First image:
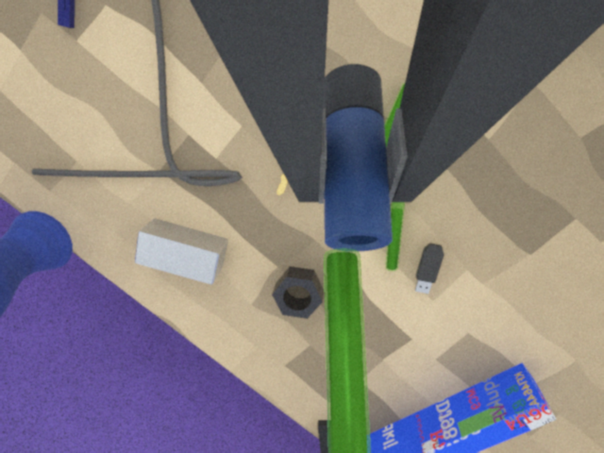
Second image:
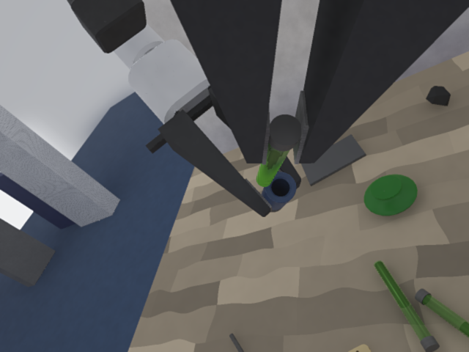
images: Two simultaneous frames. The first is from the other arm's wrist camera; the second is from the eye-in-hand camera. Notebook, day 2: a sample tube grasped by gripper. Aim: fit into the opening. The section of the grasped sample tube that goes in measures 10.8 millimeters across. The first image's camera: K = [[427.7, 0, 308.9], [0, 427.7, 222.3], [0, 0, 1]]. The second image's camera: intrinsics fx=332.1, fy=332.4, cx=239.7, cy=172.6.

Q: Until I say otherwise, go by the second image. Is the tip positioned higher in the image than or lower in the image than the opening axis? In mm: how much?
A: higher, 4 mm
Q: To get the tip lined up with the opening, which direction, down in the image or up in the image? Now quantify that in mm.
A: down, 4 mm
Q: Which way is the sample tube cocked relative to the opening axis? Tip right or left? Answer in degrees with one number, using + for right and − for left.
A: -1
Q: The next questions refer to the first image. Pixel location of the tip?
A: x=341, y=252
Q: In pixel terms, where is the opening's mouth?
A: x=358, y=242
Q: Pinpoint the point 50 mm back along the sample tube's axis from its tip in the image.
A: x=349, y=441
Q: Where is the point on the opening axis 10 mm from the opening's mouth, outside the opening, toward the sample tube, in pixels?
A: x=359, y=273
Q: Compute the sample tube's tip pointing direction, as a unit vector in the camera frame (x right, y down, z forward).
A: [-0.01, -0.95, 0.32]
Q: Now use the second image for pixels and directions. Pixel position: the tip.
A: x=264, y=179
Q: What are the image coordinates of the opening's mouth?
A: x=280, y=187
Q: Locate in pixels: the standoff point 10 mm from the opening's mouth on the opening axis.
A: x=282, y=184
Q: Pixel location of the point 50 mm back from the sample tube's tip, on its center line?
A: x=272, y=160
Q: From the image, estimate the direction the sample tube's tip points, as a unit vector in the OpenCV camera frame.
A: [-0.02, 0.22, 0.98]
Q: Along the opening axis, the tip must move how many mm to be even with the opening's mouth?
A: 6 mm
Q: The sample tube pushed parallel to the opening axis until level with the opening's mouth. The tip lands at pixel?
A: x=263, y=181
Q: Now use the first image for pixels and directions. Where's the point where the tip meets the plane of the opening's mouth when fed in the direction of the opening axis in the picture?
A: x=341, y=232
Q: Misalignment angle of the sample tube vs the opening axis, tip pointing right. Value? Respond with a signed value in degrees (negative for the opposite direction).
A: -1
